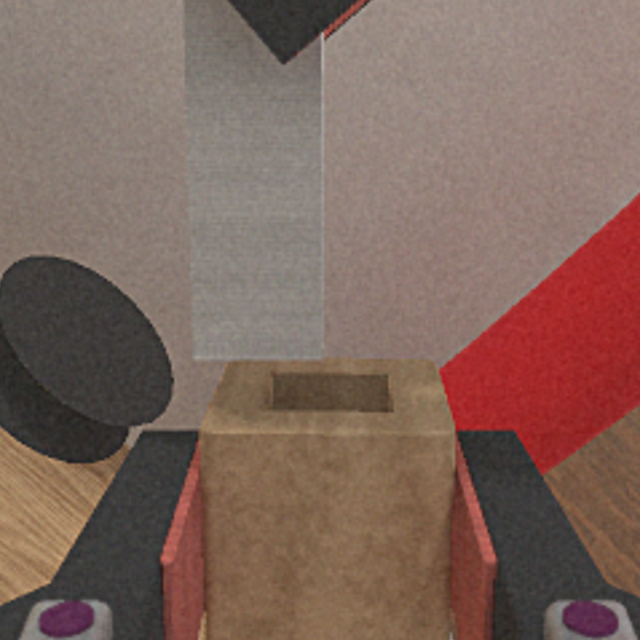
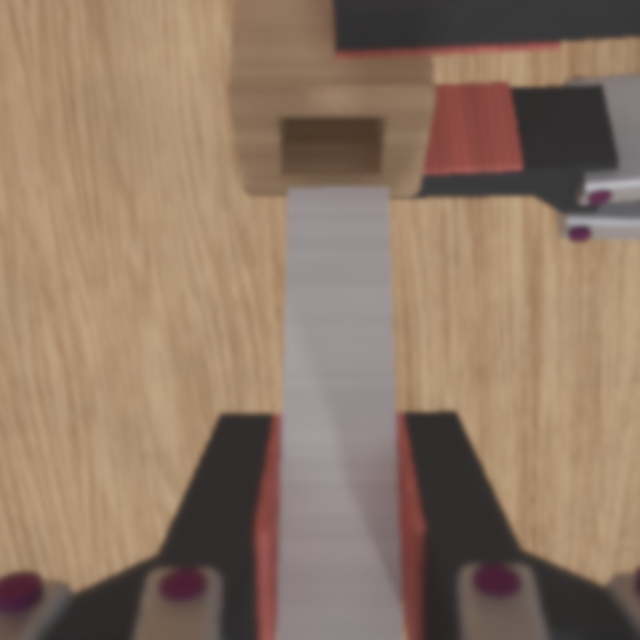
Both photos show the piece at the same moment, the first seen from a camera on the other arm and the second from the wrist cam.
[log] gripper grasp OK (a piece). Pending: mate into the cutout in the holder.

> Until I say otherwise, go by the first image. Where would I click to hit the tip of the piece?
(262, 342)

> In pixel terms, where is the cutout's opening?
(329, 389)

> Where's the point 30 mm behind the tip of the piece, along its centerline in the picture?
(259, 105)

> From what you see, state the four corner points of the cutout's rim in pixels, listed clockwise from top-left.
(273, 371), (388, 372), (393, 411), (263, 409)

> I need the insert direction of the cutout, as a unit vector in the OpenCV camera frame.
[0.00, 0.98, 0.18]

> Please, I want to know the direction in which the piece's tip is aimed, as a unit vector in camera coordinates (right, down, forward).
[0.00, 0.98, 0.18]

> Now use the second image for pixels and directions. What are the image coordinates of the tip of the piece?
(338, 212)

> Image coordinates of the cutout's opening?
(331, 148)

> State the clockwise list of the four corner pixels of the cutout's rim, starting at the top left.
(278, 118), (385, 118), (379, 176), (283, 176)

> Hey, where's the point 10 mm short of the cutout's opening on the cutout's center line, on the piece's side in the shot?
(332, 203)

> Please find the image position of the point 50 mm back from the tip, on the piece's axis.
(339, 524)

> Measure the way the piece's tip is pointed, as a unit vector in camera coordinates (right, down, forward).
[-0.01, -0.91, 0.42]

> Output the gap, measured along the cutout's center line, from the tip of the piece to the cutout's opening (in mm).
6.6 mm

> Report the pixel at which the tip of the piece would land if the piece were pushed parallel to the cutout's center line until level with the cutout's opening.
(337, 178)

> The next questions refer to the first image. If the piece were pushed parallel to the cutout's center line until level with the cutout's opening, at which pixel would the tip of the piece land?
(263, 392)

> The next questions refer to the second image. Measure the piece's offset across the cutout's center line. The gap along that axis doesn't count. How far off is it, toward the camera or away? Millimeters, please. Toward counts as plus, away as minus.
-8.6 mm

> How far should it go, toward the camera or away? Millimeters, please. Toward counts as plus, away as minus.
+8.6 mm

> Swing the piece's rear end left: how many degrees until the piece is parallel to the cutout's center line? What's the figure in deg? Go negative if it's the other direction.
0

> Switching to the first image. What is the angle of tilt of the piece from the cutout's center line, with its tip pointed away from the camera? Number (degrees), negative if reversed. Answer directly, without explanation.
0
